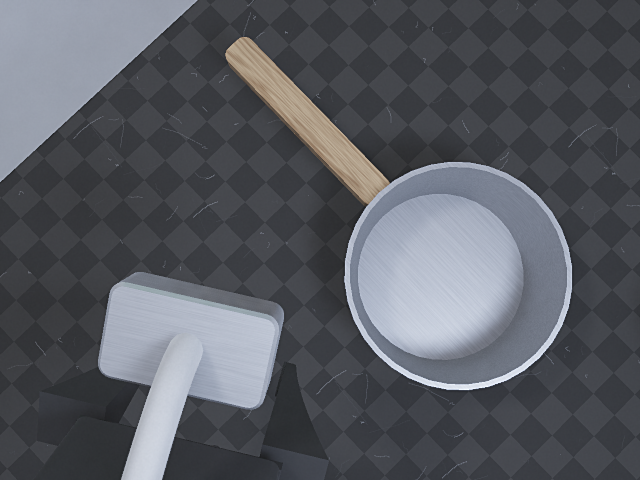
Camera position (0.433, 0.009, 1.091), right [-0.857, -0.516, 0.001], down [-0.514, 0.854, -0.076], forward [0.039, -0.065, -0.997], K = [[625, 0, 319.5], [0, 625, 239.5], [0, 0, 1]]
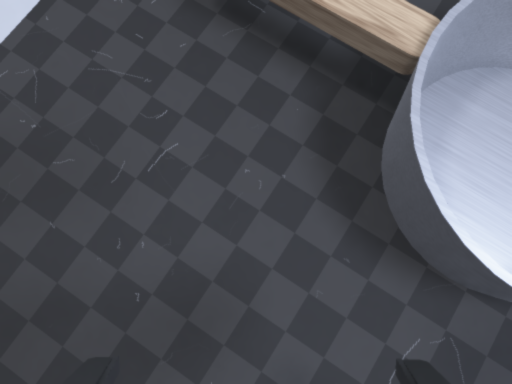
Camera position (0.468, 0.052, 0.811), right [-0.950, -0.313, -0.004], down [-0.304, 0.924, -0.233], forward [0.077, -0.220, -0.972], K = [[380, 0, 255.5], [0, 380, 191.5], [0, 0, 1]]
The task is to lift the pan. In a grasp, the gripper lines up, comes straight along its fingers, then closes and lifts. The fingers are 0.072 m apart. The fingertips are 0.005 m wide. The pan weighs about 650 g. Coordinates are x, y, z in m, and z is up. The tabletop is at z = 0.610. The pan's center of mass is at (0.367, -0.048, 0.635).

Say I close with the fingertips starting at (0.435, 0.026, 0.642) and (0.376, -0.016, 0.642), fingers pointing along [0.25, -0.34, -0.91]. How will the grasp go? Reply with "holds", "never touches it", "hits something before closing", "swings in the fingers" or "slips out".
swings in the fingers
